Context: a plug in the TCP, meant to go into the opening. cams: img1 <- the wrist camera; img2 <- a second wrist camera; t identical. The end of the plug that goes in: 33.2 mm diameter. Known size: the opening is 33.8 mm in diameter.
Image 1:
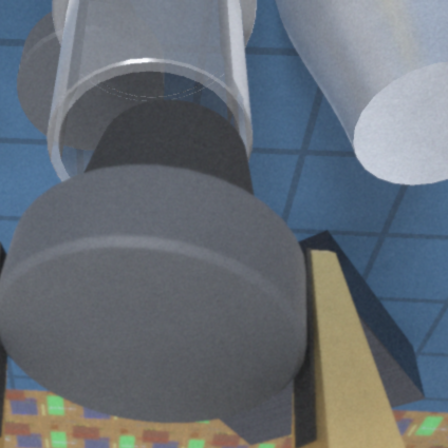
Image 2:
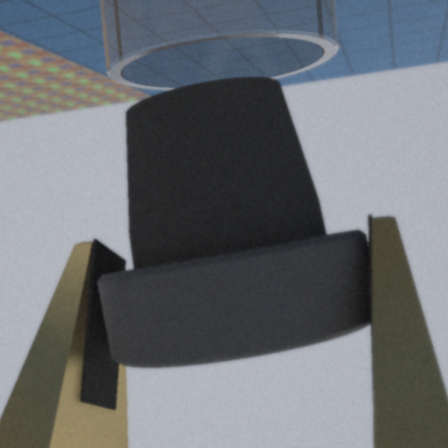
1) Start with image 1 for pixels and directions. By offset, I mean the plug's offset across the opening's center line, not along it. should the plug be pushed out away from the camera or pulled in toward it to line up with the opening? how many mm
pushed out away from the camera, 1.4 mm

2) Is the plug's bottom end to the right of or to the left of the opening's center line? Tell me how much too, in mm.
4.3 mm right

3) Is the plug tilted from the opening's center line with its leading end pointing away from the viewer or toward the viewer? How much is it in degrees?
0 degrees

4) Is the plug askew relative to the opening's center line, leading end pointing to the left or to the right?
Right

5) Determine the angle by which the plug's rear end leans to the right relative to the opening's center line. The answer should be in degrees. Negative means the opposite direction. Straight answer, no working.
-6
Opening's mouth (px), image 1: [148, 149]
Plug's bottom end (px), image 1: [171, 161]
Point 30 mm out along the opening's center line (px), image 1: [144, 270]
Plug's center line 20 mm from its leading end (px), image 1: [159, 242]
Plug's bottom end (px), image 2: [202, 100]
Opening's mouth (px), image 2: [221, 65]
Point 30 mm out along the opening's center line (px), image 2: [236, 245]
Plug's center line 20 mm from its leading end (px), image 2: [222, 216]
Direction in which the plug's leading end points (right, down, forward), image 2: [-0.18, -0.98, -0.06]
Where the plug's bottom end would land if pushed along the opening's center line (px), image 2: [200, 71]
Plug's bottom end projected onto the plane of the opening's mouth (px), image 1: [171, 143]
